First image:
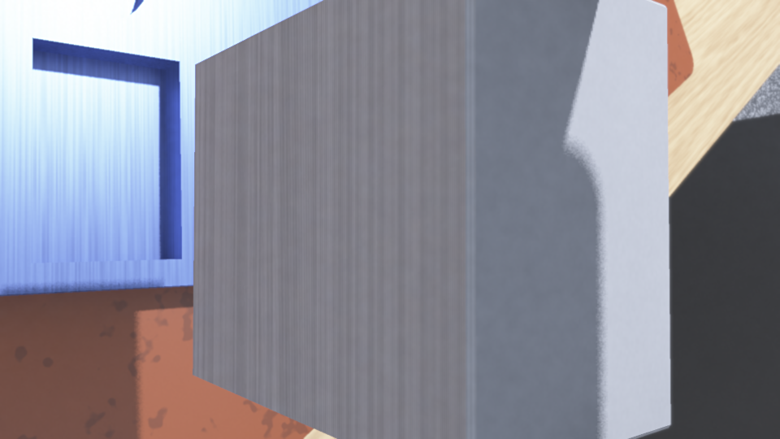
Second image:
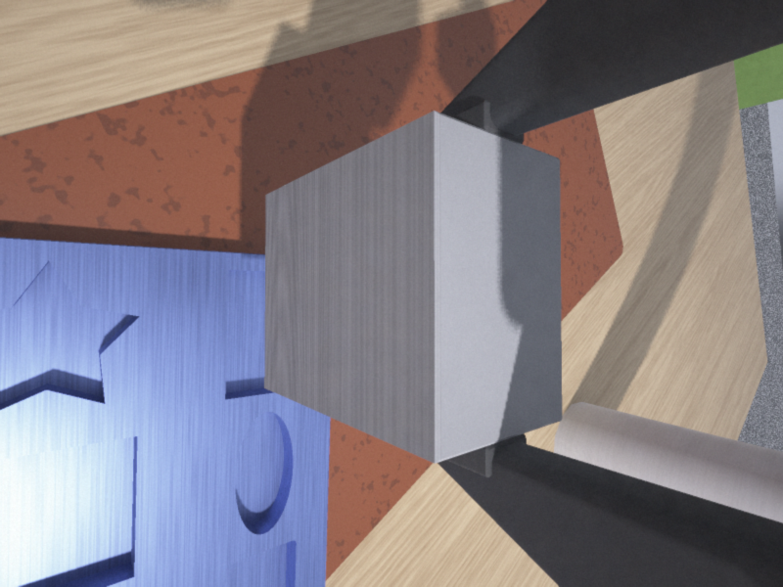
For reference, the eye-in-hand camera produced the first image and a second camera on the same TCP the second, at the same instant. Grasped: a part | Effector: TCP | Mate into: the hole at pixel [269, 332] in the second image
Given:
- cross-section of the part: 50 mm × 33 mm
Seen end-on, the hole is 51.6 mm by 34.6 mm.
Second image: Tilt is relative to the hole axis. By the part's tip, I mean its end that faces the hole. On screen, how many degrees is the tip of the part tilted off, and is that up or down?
3°, down
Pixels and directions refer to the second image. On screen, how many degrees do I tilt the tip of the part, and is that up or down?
3°, up
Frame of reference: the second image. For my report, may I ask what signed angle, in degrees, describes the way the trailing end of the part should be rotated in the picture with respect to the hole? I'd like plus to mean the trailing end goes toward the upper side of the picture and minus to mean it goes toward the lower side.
-3°
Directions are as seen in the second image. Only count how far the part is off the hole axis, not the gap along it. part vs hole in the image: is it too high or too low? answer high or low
high
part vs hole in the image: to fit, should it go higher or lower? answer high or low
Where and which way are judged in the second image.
low
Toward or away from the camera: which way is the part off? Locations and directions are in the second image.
Toward the camera
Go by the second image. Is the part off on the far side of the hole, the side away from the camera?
No
